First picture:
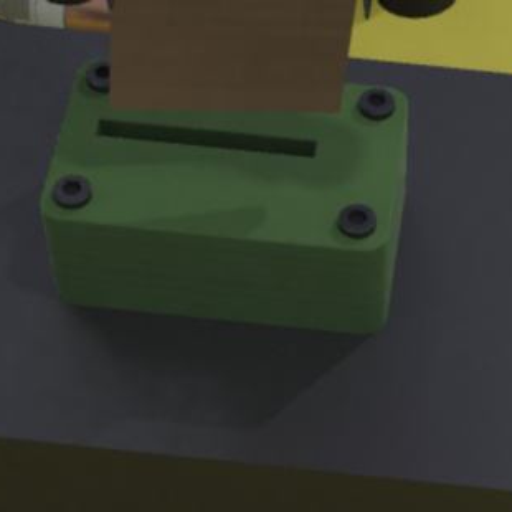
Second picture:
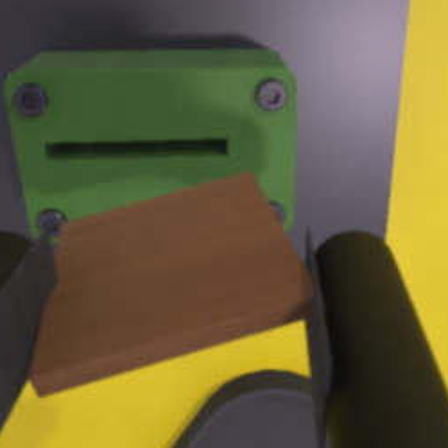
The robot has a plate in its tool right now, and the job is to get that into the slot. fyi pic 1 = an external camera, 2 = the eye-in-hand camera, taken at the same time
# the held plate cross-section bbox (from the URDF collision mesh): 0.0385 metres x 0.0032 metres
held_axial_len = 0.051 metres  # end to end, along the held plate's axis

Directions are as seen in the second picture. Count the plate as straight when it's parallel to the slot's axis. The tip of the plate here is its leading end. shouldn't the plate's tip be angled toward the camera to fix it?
yes

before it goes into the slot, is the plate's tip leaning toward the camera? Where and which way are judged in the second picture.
no

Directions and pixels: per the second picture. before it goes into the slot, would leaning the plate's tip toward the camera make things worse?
no

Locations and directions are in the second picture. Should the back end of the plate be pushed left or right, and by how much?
Left, 6°

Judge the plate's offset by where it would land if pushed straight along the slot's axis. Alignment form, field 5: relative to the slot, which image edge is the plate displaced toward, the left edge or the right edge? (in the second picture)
Right edge

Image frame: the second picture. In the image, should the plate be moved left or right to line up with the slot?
Left

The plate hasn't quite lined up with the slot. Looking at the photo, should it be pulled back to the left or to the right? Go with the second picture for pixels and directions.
It should be pulled back to the left.

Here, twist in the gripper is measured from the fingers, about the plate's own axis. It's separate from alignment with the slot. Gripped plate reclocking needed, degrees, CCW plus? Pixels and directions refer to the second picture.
-12°

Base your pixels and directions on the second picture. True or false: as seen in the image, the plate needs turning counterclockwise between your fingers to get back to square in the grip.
False

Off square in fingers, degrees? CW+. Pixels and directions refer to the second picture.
-12°

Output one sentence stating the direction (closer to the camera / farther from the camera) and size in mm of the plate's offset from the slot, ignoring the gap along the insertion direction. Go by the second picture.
The plate is 4 mm farther from the camera.

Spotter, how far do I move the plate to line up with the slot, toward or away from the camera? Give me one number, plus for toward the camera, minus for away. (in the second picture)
+4 mm

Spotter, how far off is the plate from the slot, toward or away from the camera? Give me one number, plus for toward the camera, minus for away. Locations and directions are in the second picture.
-4 mm

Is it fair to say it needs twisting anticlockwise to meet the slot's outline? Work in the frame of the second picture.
No
